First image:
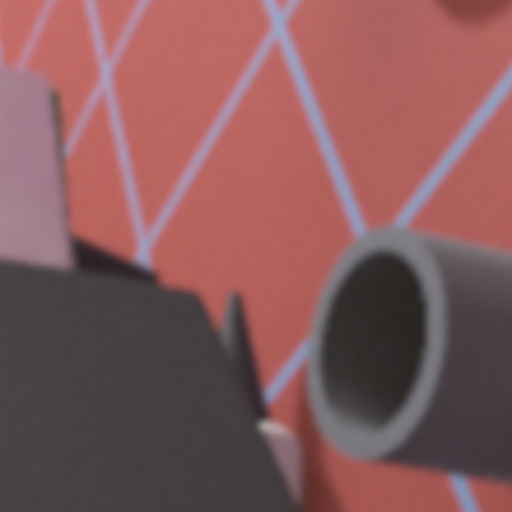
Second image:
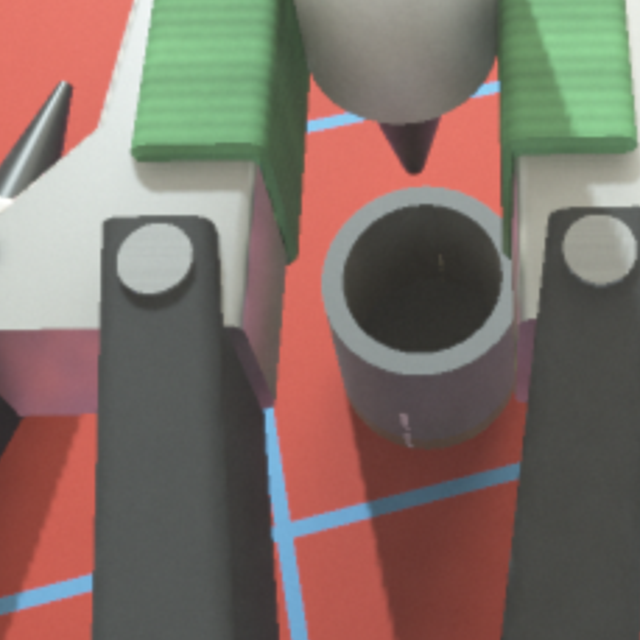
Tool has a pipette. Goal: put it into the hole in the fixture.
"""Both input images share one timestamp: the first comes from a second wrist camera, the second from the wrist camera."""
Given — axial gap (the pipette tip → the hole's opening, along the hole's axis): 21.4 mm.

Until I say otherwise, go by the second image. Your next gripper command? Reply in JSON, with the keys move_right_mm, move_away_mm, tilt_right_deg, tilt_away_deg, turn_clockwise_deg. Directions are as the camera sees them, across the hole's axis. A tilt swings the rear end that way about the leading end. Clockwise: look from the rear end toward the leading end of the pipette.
{"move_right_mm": -0.2, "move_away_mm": -1.5, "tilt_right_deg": 0, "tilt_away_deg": -1, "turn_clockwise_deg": 0}
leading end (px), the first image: [156, 283]
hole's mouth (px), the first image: [370, 341]
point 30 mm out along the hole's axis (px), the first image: [64, 279]
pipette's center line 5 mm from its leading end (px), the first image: [103, 272]
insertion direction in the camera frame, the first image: [0.94, 0.21, 0.28]
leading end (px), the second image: [414, 166]
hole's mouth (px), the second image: [422, 276]
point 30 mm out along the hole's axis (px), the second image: [408, 133]
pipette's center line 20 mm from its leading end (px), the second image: [402, 45]
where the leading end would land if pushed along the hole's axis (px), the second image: [423, 263]
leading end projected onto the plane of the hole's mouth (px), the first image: [368, 326]
